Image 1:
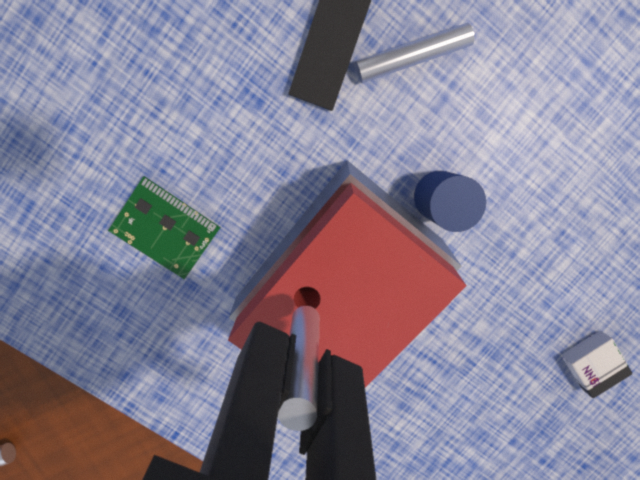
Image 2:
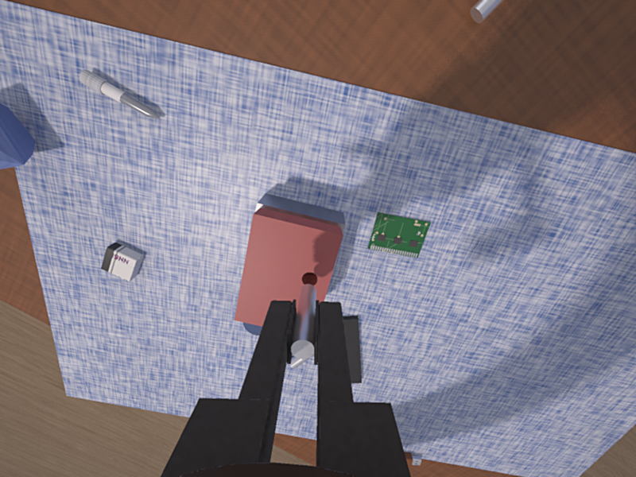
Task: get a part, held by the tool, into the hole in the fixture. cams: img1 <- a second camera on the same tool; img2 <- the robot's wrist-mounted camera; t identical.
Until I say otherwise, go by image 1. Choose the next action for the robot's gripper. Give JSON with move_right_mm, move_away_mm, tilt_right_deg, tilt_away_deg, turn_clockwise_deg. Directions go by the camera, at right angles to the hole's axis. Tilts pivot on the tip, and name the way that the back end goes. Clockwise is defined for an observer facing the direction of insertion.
{"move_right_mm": -0.2, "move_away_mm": 0.1, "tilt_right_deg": 0, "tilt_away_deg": 0, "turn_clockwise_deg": 0}
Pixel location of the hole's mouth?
(307, 299)
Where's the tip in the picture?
(305, 318)
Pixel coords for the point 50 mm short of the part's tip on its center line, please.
(298, 402)
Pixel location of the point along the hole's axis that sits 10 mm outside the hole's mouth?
(306, 309)
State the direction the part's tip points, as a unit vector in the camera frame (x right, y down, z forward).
[0.01, -0.30, 0.95]
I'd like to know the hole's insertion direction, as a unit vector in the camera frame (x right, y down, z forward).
[0.01, -0.30, 0.95]
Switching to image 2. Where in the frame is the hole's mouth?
(309, 279)
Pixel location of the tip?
(308, 291)
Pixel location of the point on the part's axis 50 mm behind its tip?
(303, 342)
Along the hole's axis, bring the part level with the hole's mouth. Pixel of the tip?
(309, 279)
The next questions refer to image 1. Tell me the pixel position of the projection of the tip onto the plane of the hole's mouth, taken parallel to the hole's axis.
(307, 298)
